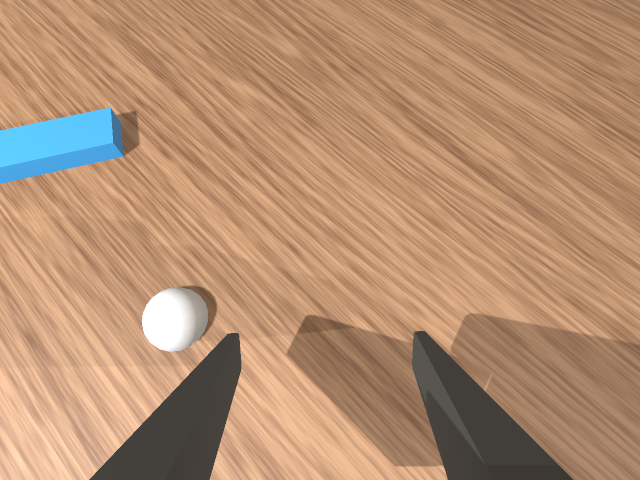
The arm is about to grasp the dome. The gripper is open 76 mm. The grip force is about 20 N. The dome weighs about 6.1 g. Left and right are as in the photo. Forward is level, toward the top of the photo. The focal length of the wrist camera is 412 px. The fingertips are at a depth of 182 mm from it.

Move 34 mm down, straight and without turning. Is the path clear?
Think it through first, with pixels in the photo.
Path of the gripper's tip: (326, 349) to (326, 360)
Height above the table: 31 mm to -3 mm
After 27 mm, a finger hits the table at (402, 375).
Answer: No.
